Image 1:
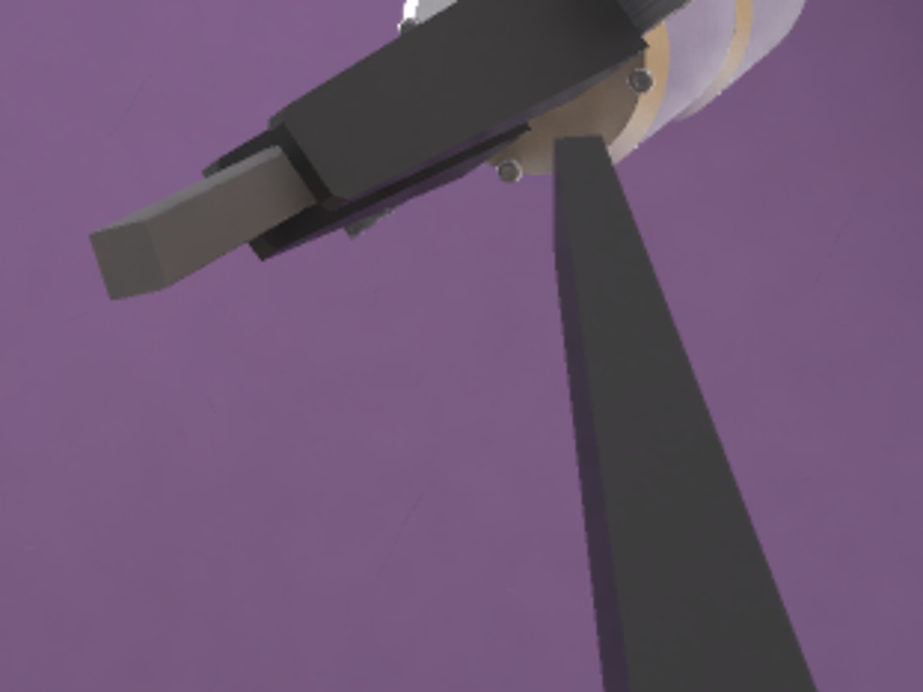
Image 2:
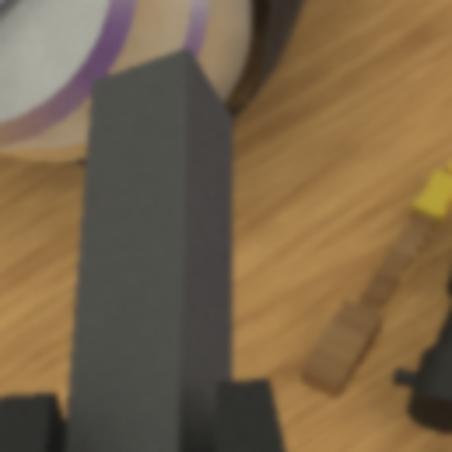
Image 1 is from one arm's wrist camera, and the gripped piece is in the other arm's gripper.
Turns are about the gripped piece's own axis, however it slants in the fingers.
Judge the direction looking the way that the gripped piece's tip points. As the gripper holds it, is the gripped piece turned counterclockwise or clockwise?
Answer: Counterclockwise

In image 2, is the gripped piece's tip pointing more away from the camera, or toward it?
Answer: Away

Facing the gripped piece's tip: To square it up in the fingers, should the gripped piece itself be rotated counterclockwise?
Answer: Yes

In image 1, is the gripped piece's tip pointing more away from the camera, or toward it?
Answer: Toward
